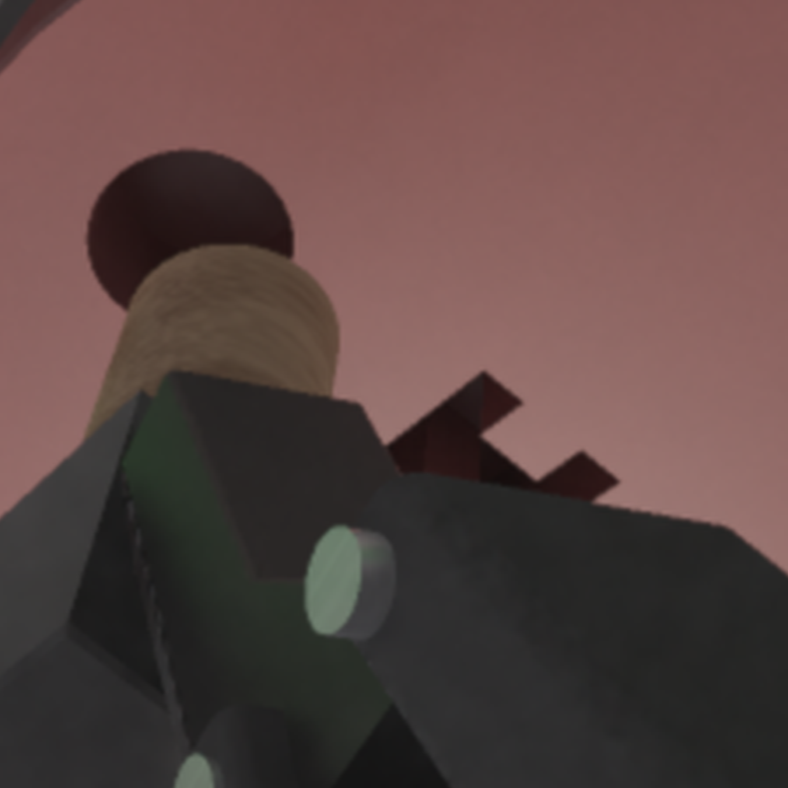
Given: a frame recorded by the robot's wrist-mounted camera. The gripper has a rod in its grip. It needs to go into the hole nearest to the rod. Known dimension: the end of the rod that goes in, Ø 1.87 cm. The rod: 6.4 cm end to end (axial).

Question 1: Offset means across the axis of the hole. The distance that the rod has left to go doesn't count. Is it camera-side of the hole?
Yes.

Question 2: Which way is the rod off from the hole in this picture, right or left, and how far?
Right, 6.2 mm
